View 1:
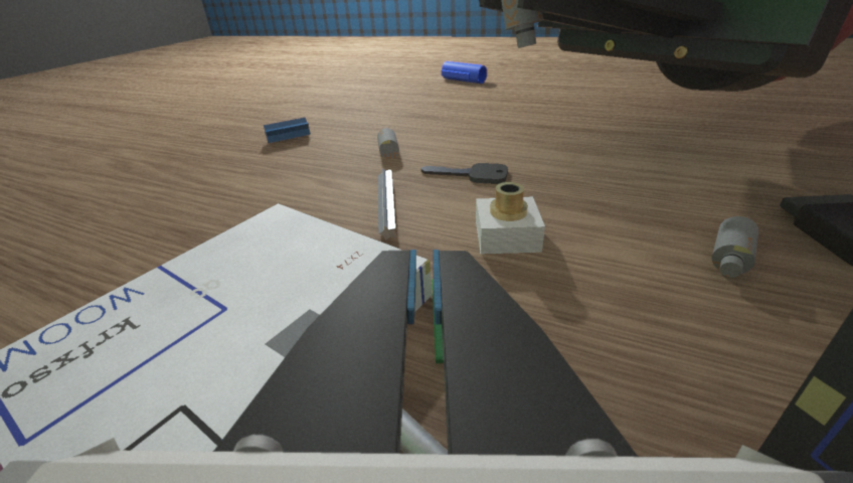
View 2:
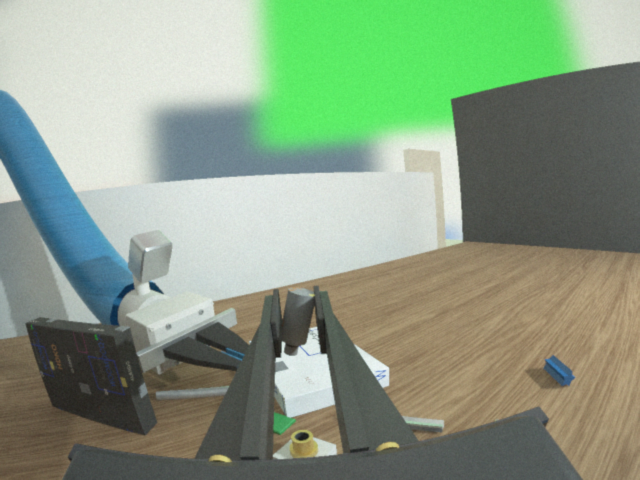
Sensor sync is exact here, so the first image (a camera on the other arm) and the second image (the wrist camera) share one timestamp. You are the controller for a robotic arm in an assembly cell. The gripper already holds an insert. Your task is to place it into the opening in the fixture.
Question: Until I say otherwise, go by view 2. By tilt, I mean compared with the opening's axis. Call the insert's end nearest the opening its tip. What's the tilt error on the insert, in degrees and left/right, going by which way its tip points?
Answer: 16.2° left
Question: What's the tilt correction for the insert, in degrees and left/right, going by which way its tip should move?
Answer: 16.2° right
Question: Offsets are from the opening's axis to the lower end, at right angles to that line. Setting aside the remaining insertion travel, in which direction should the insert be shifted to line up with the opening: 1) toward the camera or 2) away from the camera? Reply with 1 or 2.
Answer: 2
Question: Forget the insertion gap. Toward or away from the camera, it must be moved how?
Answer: Away from the camera
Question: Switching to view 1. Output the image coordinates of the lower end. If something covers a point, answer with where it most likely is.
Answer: (527, 46)
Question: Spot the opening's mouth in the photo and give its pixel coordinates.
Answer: (509, 188)
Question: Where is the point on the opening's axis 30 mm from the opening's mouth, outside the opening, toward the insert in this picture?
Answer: (514, 115)
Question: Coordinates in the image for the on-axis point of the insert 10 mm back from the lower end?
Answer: (522, 14)
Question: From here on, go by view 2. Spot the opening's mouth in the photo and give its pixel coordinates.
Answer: (302, 436)
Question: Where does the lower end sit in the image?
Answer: (290, 353)
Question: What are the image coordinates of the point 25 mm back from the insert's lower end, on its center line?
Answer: (300, 301)
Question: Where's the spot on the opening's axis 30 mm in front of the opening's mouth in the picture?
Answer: (295, 390)
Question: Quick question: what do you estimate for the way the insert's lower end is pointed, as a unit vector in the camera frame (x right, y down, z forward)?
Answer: [-0.20, 0.98, 0.09]
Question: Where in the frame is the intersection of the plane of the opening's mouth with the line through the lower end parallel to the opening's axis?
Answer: (302, 441)
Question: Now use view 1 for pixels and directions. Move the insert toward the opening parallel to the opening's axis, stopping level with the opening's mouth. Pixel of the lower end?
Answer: (517, 185)
